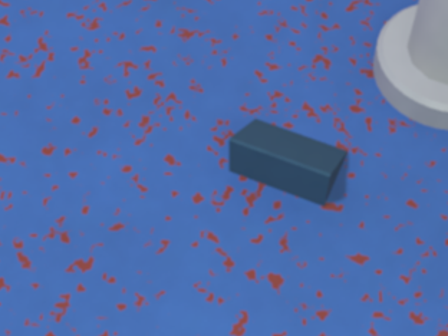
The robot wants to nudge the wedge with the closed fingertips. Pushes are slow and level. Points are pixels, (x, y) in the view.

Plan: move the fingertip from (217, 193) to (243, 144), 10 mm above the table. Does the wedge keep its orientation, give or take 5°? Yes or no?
No
